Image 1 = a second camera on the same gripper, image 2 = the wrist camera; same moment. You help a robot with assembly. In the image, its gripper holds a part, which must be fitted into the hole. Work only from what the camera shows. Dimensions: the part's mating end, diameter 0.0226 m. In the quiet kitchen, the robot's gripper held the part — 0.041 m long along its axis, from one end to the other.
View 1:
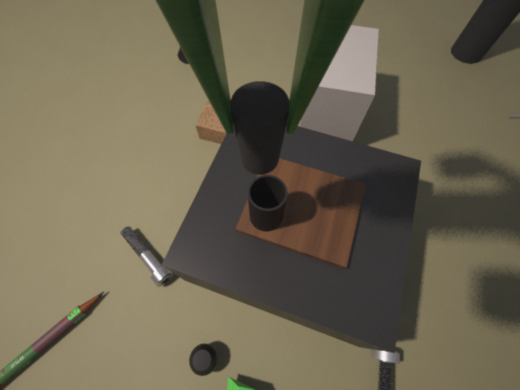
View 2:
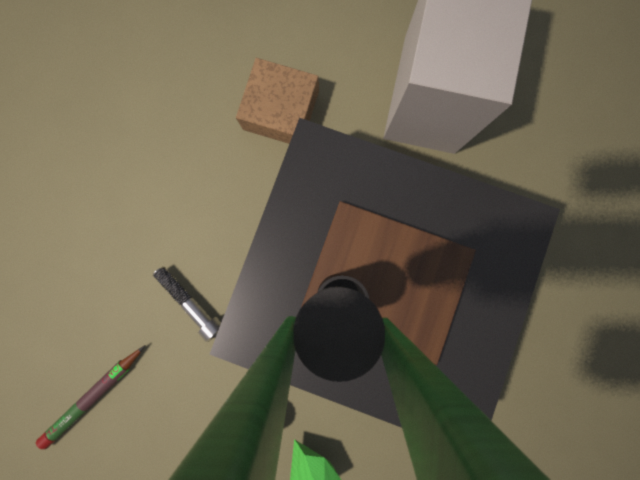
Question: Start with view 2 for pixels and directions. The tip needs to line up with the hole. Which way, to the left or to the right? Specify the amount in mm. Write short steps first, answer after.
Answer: Tip at (334, 314), hole at (342, 302)
Gap along the axis ≈ 41.5 mm
Pushed straight in, it lands at (332, 303)
Its miss has a component of 10.2 px to the left
Scale that way ≈ 2.05 px/mm
Offset = 10.2 / 2.05 = 5.0 mm
Answer: 5.0 mm right
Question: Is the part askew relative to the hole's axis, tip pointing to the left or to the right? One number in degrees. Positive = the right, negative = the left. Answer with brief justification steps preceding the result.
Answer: Tip at (334, 314)
30 mm back along its center line: (337, 327)
If it were straight, that would be at (337, 329)
The difference has a component of 0.1 px to the right
At about 3.47 px/mm, that's 0.1 / 3.47 = 0.0 mm
Its back end leans asin(0.0 / 30) = 0° that way
Answer: 0
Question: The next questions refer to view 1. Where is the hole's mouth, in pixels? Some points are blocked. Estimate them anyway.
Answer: (267, 192)
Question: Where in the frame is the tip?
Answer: (259, 158)
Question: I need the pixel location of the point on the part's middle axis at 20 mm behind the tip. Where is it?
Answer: (259, 134)
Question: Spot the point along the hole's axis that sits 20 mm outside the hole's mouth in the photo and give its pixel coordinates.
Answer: (268, 177)
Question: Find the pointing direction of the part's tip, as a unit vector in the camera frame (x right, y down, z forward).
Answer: [0.00, 0.44, 0.90]
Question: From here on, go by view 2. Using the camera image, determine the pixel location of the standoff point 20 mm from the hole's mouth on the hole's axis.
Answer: (344, 307)
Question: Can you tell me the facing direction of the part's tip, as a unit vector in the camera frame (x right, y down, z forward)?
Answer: [0.01, 0.09, 1.00]
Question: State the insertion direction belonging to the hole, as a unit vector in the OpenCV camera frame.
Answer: [0.01, 0.07, 1.00]
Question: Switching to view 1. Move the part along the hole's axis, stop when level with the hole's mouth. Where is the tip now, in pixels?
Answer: (260, 192)
